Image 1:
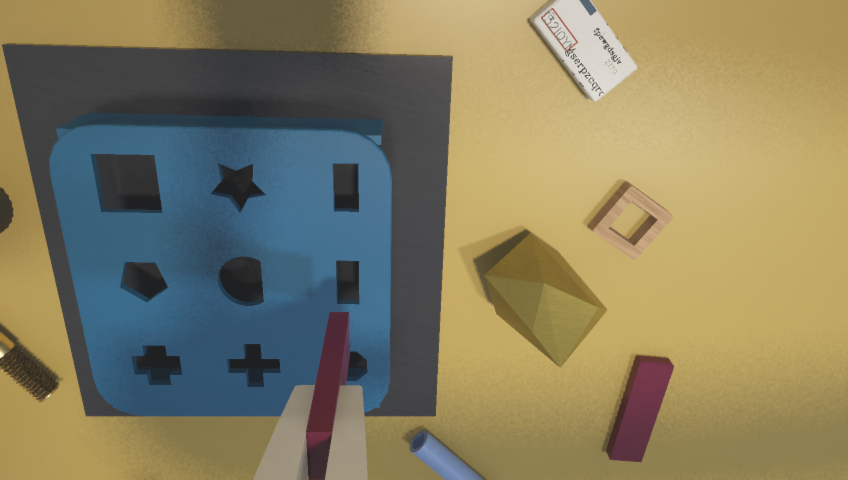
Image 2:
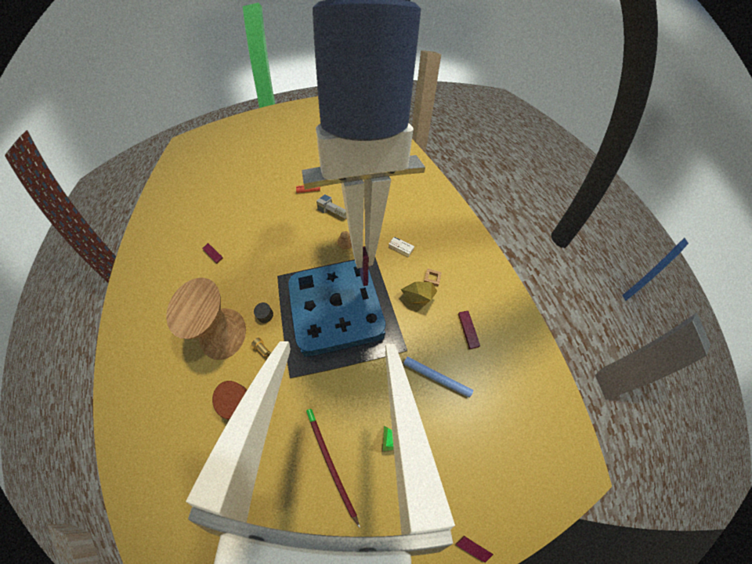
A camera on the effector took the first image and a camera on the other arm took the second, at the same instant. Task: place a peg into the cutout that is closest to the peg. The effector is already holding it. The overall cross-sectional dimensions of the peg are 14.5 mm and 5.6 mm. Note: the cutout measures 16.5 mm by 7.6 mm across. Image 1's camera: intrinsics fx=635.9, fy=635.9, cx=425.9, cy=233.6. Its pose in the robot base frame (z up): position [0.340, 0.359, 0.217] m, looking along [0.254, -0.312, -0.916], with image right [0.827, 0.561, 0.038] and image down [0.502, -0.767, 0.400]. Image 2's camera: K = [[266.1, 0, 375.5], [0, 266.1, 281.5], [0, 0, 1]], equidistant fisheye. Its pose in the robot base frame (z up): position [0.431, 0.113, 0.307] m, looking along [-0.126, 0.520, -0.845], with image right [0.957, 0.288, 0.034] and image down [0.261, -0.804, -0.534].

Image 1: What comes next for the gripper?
It's lined up and straight, so guide it straight in.
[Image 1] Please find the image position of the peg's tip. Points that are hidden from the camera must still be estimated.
(340, 331)
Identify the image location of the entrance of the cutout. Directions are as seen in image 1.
(347, 282)
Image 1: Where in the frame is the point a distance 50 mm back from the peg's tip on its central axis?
(320, 453)
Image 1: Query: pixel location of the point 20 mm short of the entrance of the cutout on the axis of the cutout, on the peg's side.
(342, 313)
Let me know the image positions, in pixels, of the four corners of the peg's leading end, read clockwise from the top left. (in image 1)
(332, 312), (346, 312), (347, 350), (333, 350)
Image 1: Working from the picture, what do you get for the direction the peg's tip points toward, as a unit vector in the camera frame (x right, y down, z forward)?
[-0.04, -0.40, 0.92]
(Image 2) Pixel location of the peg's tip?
(364, 280)
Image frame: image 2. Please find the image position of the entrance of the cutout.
(364, 293)
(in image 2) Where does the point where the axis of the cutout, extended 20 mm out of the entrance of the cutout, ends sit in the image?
(364, 284)
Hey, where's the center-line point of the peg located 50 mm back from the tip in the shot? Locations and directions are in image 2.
(364, 252)
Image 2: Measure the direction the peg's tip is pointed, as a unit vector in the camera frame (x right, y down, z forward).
[-0.03, 0.53, 0.84]
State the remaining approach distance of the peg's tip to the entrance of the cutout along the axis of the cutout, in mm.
29.5 mm
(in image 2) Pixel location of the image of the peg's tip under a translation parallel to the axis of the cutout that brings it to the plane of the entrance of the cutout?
(364, 294)
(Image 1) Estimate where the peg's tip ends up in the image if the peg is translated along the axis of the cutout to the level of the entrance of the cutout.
(347, 284)
